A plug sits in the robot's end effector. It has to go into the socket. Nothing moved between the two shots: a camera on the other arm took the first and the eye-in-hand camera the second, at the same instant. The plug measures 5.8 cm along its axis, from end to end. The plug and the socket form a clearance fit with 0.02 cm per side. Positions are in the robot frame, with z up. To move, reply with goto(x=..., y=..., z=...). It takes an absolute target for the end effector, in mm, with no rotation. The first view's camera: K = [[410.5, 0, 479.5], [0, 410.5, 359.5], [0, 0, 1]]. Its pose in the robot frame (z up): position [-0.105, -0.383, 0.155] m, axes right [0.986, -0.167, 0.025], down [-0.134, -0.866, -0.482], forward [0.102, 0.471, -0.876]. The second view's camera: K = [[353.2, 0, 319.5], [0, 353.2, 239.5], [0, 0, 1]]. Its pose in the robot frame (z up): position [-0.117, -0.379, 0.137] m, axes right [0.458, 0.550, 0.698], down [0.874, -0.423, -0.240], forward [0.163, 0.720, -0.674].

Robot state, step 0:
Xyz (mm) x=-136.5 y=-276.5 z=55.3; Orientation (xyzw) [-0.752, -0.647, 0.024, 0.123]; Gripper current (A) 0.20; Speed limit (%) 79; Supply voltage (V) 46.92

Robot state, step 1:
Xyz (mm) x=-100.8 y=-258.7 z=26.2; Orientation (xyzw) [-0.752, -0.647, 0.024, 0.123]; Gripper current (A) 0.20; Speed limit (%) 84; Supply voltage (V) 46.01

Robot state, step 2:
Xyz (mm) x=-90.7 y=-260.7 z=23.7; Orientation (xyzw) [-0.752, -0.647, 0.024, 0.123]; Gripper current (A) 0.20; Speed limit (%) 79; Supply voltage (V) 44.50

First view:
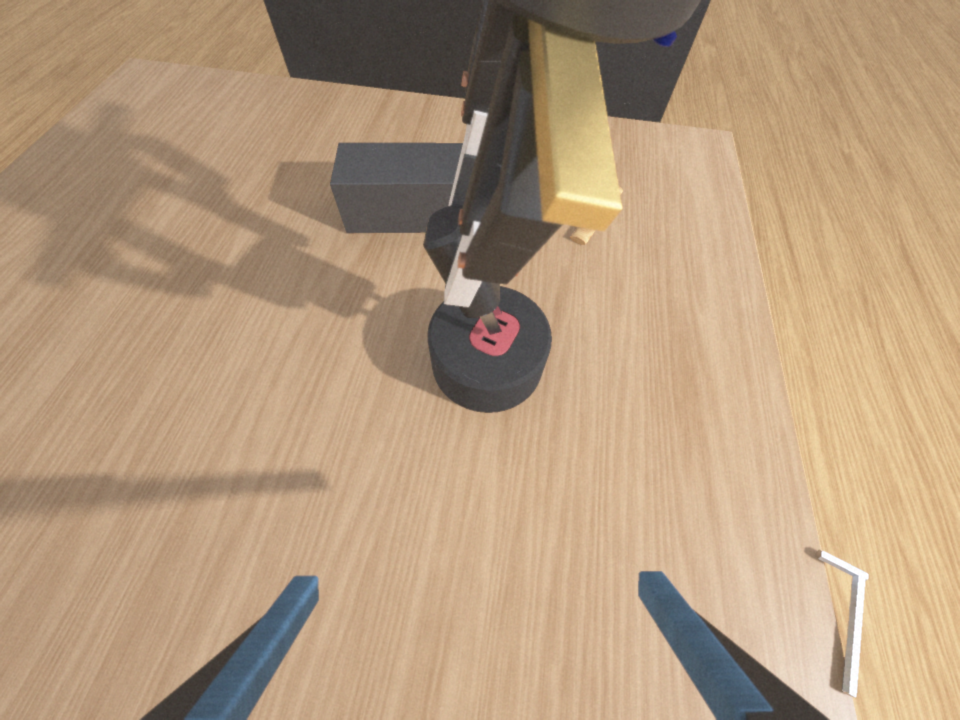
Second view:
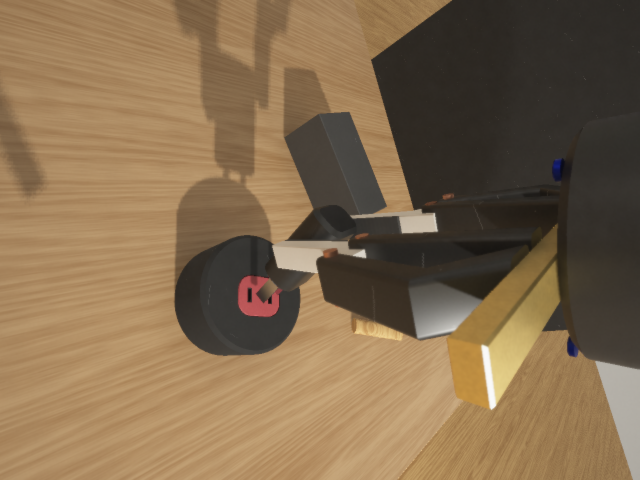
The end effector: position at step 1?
x=-100.8 y=-258.7 z=26.2
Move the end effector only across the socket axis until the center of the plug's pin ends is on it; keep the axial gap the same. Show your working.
Now at x=-90.7 y=-260.7 z=23.7
Move by x=-0.9 y=-1.9 z=0.0
x: -90.7 - 0.9 = -91.6
y: -260.7 - 1.9 = -262.6
z: 23.7 + 0.0 = 23.7
So: goto(x=-91.6, y=-262.6, z=23.7)
